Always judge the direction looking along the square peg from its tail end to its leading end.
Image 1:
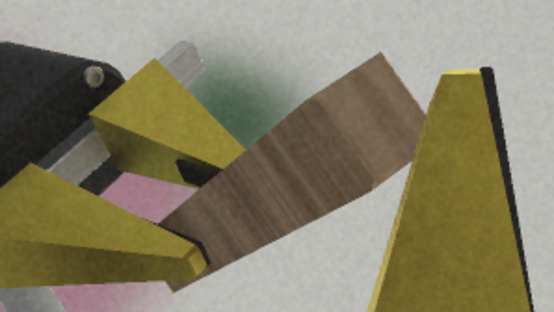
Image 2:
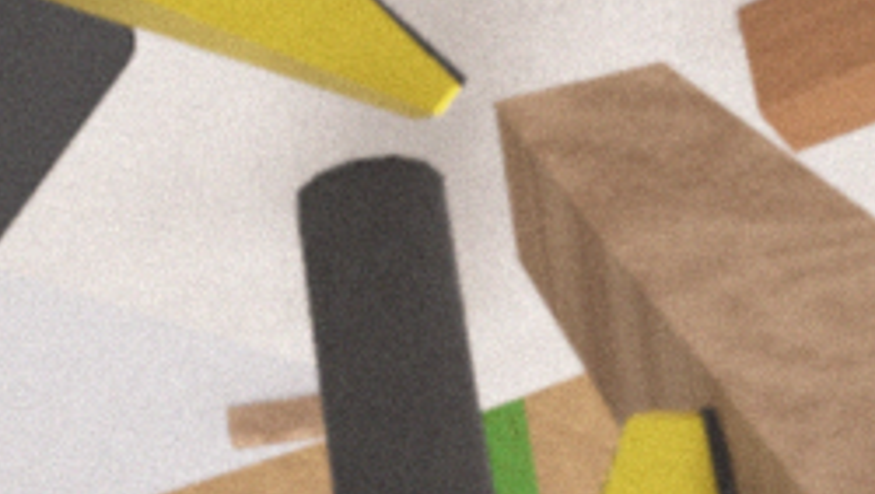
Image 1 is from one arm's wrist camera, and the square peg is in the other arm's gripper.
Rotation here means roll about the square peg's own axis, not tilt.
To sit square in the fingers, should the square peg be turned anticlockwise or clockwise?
clockwise
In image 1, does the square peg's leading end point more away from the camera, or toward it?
toward
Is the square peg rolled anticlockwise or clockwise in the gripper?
anticlockwise
